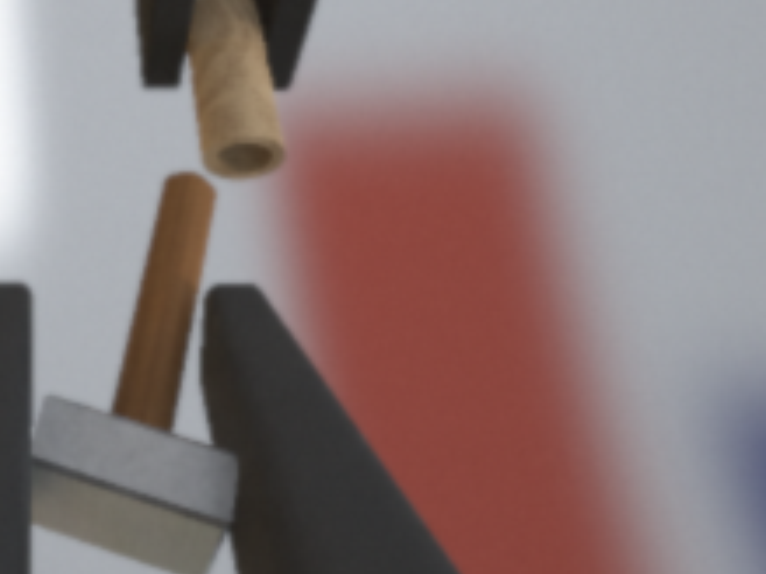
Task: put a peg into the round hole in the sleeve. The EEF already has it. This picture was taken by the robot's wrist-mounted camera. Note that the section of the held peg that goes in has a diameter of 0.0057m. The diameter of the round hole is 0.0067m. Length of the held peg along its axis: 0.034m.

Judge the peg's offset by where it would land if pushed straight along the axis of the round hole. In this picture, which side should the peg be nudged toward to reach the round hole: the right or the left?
It should be nudged toward the right.

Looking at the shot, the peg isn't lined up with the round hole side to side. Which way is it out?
Left

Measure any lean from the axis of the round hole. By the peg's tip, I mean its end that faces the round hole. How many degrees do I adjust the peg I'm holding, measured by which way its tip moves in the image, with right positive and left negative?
-15.7°

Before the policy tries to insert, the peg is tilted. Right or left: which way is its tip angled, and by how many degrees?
Right, 15.7 degrees

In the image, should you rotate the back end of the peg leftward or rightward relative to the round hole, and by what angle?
Rightward, 15.7°

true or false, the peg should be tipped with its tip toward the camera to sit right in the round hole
true

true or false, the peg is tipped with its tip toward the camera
false

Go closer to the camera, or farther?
Farther.

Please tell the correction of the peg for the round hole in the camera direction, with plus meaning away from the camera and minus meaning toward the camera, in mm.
+7.2 mm
